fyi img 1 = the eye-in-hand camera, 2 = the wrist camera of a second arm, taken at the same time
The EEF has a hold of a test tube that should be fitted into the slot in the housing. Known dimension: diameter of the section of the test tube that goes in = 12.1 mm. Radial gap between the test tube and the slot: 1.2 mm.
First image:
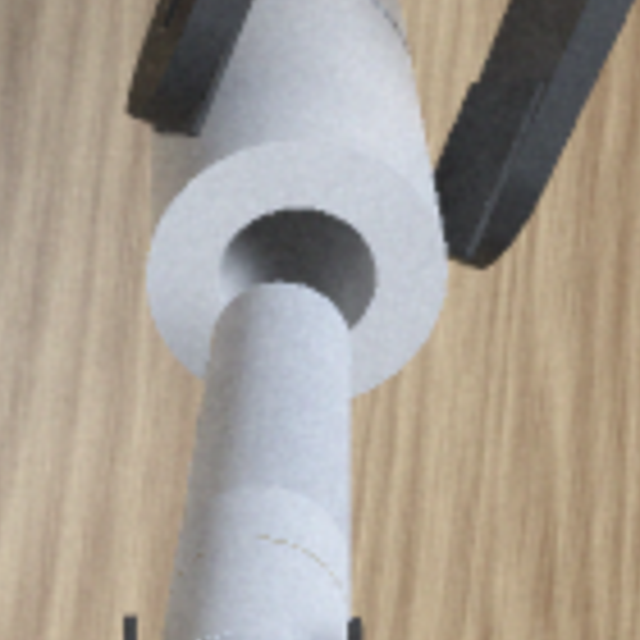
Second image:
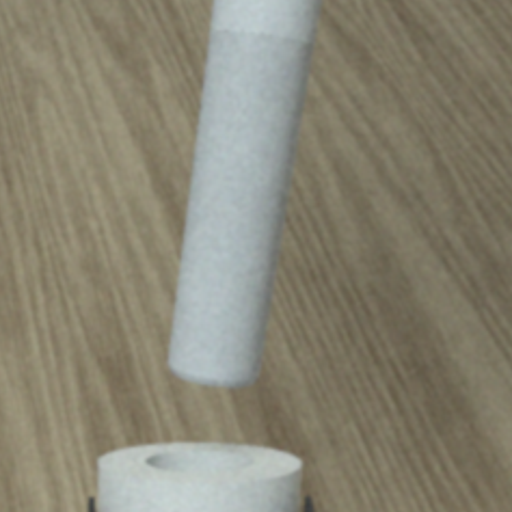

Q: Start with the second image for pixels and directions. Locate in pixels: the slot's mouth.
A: [199, 461]

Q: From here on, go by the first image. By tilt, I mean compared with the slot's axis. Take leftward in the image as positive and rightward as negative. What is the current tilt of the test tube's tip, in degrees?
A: -3°

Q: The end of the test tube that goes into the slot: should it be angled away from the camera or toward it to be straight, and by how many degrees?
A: Toward the camera, 9°

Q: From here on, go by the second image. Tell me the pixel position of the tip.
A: [212, 376]

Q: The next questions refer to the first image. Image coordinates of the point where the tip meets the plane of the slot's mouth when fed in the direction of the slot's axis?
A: [276, 280]

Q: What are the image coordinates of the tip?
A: [280, 345]

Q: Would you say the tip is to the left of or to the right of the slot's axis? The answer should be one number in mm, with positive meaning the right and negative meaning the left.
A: -2

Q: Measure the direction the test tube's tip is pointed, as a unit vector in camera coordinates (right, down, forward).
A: [0.05, -0.54, 0.84]

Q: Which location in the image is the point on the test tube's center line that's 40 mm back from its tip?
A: [261, 566]

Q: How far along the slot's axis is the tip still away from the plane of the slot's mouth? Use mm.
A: 11 mm

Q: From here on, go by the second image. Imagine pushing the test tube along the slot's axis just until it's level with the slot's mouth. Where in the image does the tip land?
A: [211, 459]

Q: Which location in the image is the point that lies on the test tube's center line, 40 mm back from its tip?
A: [262, 37]

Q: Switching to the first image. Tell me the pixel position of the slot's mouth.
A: [296, 280]

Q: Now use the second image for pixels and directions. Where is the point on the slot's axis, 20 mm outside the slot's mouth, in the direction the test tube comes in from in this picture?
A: [200, 307]

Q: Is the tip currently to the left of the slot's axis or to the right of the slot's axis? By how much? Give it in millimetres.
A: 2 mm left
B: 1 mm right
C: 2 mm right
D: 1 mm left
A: C

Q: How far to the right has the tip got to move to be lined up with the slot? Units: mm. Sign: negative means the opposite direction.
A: -2
